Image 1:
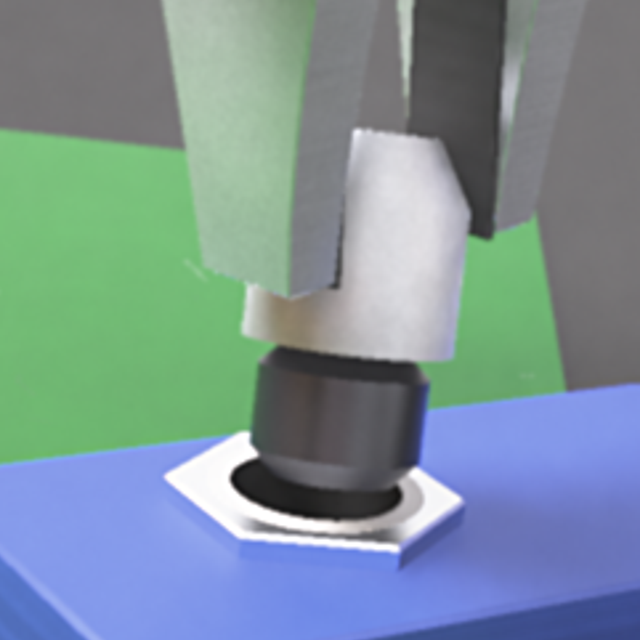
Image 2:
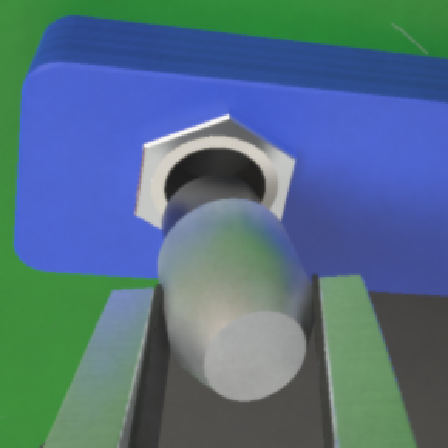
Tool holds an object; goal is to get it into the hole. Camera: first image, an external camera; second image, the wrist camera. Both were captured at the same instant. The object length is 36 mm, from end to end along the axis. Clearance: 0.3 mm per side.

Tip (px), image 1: (331,478)
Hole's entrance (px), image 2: (215,188)
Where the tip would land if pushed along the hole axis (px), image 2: (209,203)
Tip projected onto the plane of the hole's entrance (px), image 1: (328,499)
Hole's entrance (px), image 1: (315,486)
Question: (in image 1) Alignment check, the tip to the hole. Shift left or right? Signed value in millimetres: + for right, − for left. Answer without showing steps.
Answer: -1.5
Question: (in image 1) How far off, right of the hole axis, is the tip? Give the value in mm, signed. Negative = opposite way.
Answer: 1.5
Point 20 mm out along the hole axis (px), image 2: (217,274)
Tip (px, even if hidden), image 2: (209,212)
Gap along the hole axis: 2.4 mm
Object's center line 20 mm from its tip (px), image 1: (354,286)
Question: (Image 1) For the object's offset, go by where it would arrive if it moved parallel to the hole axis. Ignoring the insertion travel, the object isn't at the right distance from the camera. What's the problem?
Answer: It's too close to the camera.
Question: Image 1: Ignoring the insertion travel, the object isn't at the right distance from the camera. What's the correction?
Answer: Move it farther from the camera.
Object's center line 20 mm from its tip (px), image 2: (231,282)
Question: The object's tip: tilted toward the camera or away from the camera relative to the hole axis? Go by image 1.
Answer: Toward
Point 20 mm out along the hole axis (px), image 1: (337,306)
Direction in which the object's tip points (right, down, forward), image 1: [-0.12, 0.99, 0.05]
